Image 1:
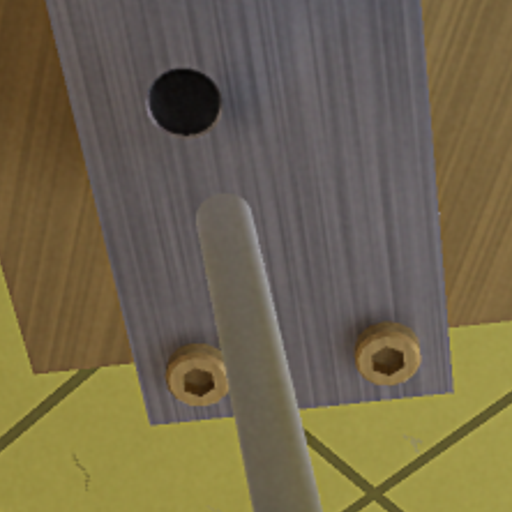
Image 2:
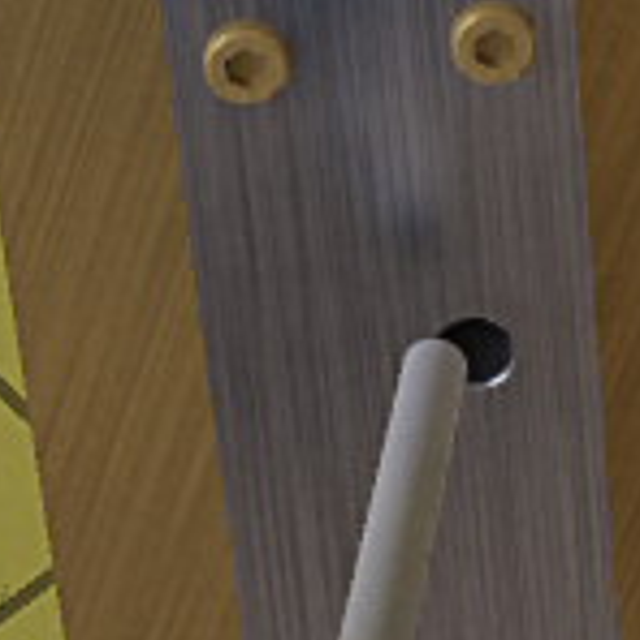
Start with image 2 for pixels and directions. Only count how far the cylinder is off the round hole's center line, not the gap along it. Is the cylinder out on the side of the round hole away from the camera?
No
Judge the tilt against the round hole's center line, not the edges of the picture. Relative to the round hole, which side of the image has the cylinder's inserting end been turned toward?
Right
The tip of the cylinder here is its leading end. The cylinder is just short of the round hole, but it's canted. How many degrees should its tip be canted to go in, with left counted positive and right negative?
+8°
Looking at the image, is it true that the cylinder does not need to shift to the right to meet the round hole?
No
